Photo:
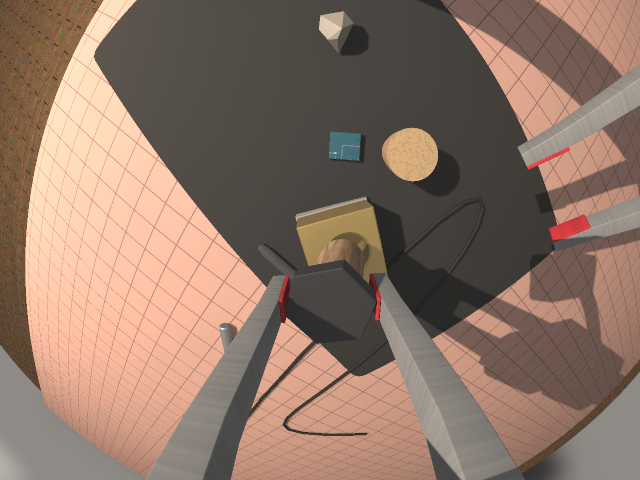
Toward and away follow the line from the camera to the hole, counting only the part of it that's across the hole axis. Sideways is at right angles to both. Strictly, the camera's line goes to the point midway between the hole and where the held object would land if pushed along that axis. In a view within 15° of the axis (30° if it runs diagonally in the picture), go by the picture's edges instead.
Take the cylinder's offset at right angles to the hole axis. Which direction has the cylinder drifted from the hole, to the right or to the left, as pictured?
It has drifted to the left.
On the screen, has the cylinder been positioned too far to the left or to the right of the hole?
It has been positioned too far to the left.
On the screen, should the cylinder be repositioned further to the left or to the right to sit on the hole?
It should be repositioned further to the right.
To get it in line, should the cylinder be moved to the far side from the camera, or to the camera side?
To the far side from the camera, 3.5 mm.
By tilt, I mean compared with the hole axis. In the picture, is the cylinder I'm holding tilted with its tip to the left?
No
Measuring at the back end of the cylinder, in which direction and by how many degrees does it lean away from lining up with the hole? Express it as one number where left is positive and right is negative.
+12°
